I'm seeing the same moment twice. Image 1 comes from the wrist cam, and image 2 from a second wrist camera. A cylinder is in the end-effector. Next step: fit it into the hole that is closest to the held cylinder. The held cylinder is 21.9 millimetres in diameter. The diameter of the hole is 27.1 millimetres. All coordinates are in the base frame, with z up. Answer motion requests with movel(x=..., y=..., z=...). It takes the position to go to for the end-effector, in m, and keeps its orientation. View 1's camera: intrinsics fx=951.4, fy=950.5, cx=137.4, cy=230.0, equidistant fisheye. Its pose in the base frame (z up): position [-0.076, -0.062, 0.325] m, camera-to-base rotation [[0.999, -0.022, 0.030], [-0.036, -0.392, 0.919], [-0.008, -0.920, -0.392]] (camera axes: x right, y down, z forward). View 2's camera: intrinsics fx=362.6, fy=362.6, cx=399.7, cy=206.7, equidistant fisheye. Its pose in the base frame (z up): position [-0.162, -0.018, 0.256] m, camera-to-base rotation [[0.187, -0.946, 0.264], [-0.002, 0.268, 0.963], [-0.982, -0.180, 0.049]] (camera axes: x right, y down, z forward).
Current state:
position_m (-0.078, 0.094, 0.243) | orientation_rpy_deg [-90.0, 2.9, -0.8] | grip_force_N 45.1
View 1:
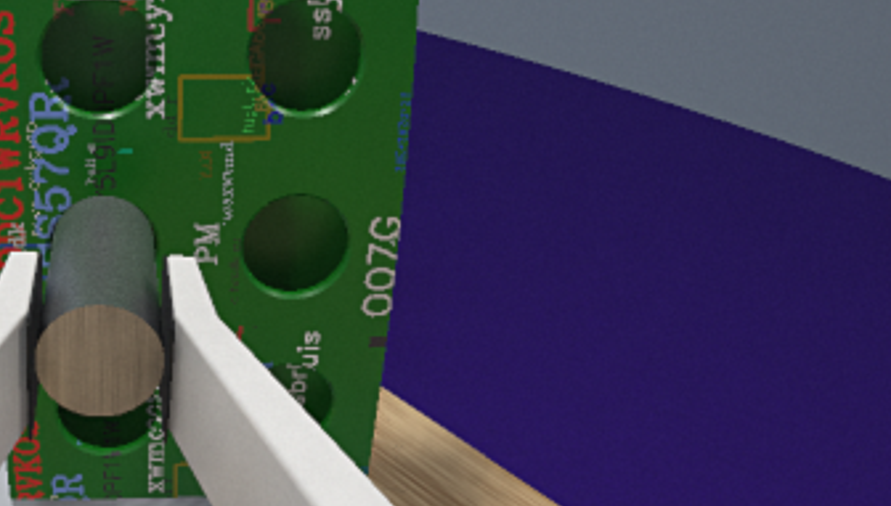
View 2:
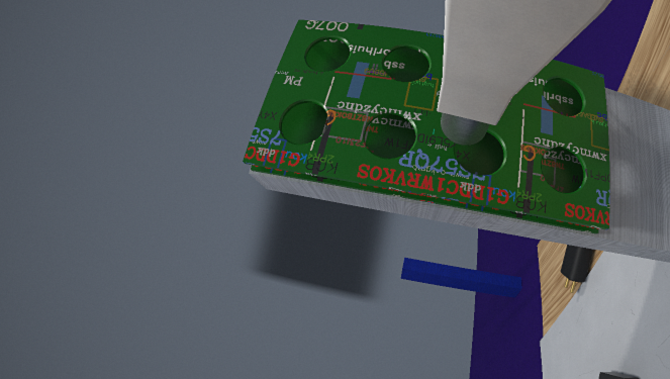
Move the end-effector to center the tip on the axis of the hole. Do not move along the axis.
movel(x=-0.079, y=0.094, z=0.230)

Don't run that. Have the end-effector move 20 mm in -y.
movel(x=-0.078, y=0.074, z=0.243)

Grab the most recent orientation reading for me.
[-90.0, 2.9, -0.8]
